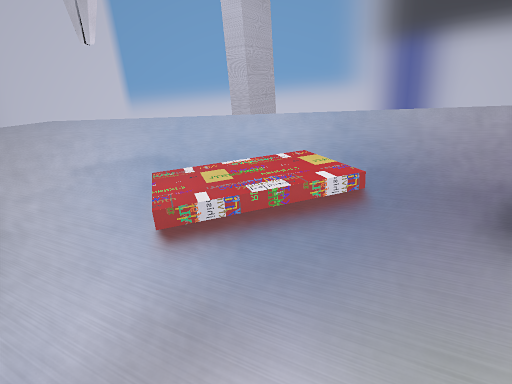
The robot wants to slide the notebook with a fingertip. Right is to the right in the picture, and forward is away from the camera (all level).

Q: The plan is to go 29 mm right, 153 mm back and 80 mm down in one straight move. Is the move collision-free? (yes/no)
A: yes
